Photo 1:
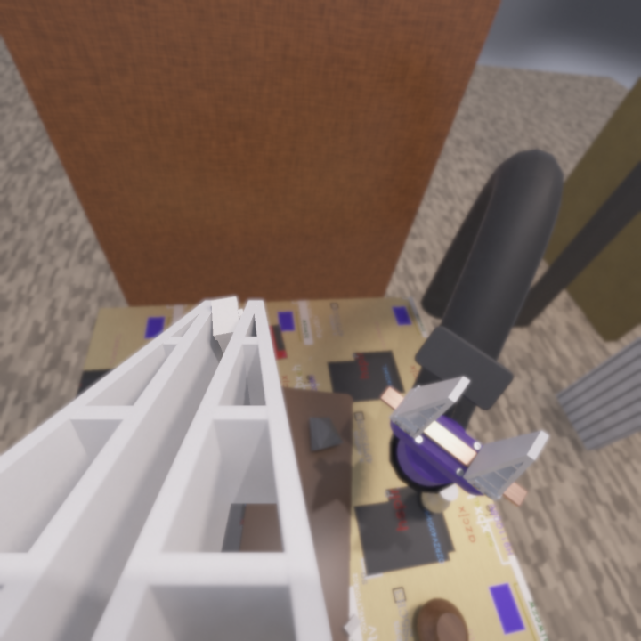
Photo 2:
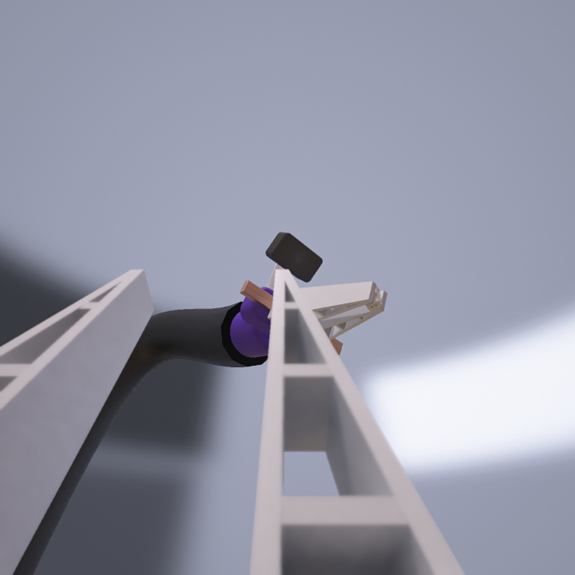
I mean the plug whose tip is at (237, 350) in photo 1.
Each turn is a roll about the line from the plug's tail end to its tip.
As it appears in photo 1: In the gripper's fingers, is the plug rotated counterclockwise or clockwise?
Counterclockwise
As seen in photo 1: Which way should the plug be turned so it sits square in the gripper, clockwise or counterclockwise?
Clockwise
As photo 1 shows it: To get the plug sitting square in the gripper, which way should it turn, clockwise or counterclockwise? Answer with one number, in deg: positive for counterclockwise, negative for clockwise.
-12.6
